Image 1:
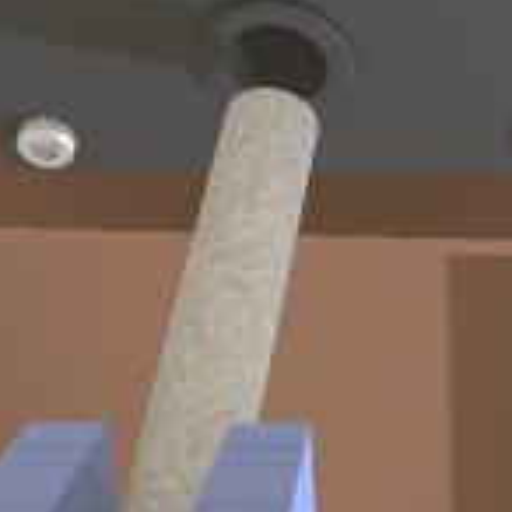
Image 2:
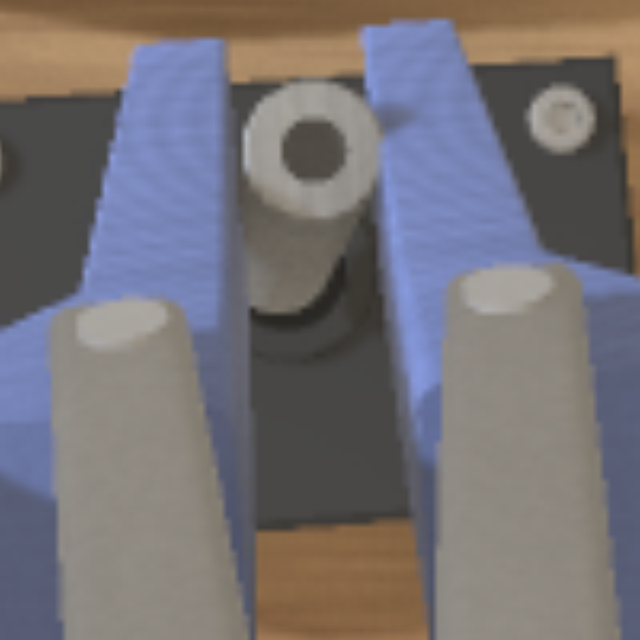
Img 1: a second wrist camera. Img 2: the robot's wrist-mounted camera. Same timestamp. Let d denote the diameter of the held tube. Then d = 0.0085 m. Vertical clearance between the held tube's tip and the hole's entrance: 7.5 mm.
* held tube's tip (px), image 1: [272, 122]
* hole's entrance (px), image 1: [274, 67]
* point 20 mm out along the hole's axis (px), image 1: [249, 220]
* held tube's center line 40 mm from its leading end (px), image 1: [186, 483]
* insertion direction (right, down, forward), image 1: [0.00, -0.76, 0.65]
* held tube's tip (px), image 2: [278, 261]
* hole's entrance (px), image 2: [287, 270]
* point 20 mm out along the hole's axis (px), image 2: [283, 245]
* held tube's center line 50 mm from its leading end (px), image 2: [303, 182]
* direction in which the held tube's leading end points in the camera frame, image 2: [-0.09, 0.22, 0.97]
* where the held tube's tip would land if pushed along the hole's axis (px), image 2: [280, 270]
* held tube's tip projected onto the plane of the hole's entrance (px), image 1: [281, 67]

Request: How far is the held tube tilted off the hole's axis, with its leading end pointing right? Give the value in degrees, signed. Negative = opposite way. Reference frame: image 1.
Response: 3

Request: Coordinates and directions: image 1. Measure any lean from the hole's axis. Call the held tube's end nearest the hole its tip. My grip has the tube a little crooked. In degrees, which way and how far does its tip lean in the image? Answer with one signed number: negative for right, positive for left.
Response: -3°

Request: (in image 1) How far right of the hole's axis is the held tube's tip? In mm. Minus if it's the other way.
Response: 0.6

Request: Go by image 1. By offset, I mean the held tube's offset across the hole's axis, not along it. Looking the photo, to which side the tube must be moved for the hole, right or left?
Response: Left

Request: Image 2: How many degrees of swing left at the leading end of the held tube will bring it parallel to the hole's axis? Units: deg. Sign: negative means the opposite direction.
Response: -3

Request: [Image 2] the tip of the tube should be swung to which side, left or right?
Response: right

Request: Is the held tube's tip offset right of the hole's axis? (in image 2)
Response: no
